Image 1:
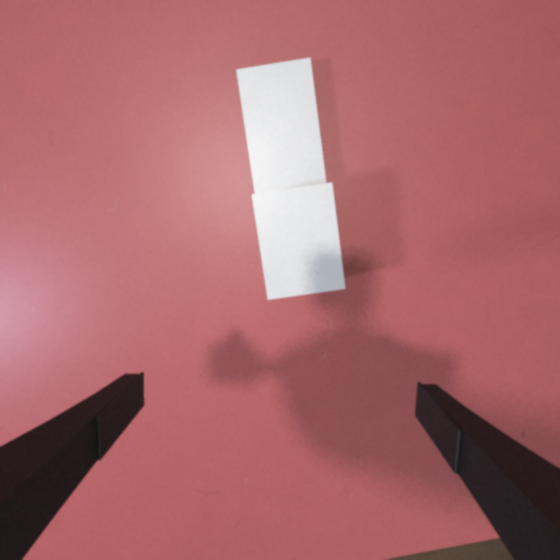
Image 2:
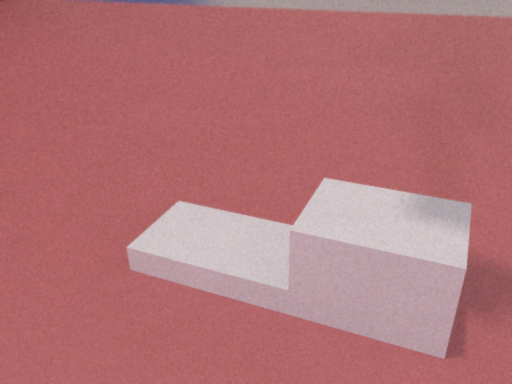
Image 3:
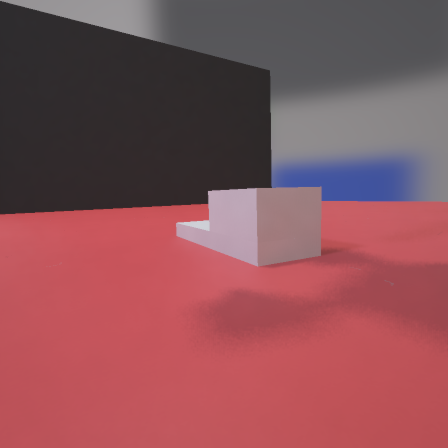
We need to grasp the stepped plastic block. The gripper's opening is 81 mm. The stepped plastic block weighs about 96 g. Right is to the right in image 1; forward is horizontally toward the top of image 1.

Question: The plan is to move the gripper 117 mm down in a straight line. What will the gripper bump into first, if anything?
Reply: Nothing
